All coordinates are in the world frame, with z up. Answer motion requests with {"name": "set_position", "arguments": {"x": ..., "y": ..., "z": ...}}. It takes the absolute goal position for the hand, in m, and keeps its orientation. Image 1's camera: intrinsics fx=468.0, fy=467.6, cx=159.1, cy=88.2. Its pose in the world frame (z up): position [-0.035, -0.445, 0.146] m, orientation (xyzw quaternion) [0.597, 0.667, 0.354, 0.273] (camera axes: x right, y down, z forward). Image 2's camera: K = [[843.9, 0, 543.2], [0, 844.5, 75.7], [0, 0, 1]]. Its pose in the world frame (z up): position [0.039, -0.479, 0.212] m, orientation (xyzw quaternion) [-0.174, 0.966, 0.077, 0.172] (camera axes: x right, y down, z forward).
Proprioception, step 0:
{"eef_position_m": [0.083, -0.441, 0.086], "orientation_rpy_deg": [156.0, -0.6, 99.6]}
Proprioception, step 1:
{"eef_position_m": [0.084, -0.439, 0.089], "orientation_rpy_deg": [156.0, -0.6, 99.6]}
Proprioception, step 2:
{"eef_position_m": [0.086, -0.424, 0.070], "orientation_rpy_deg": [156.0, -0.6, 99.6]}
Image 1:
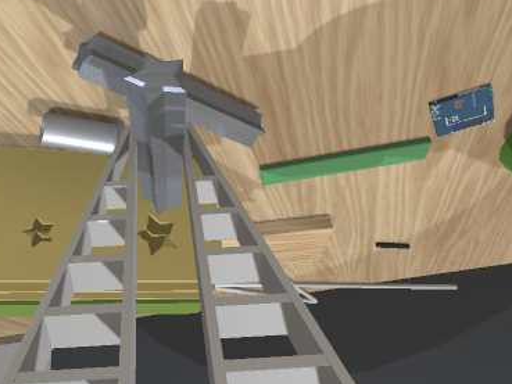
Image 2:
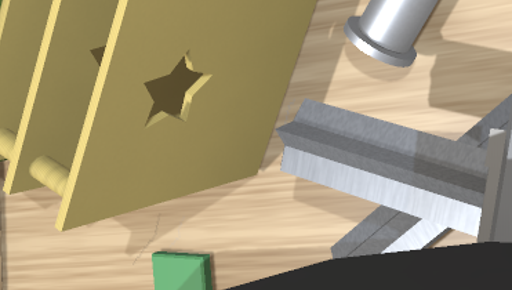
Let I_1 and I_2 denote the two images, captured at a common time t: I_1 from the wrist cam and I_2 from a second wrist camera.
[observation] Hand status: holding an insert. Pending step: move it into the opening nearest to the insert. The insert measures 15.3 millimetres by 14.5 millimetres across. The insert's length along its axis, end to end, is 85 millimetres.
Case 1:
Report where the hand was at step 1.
[0.084, -0.439, 0.089]

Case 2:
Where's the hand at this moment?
[0.086, -0.424, 0.070]

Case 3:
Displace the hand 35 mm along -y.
{"name": "set_position", "arguments": {"x": 0.086, "y": -0.459, "z": 0.070}}

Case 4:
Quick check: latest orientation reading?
[156.0, -0.6, 99.6]

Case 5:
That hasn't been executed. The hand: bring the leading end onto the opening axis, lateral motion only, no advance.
{"name": "set_position", "arguments": {"x": 0.086, "y": -0.420, "z": 0.074}}
